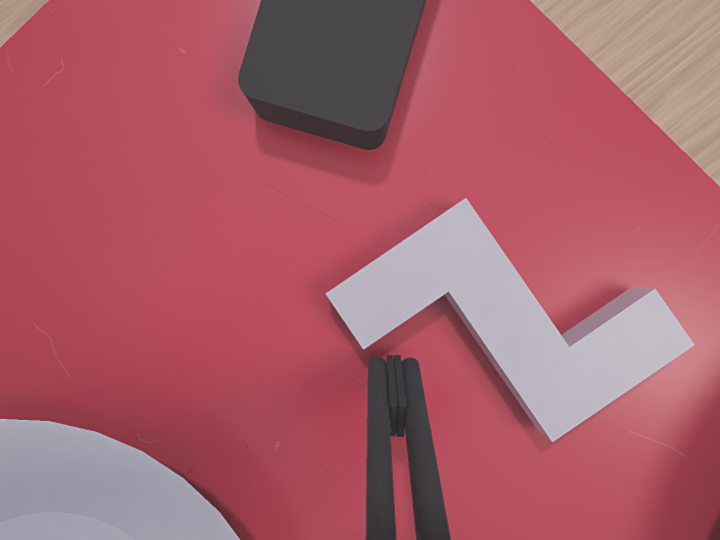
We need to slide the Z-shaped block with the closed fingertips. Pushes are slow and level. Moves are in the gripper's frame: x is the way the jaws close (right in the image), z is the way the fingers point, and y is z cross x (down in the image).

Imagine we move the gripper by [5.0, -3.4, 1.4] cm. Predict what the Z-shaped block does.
It slides, and turns clockwise by about 20° (seen from above).

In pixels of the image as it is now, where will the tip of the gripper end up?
[545, 264]
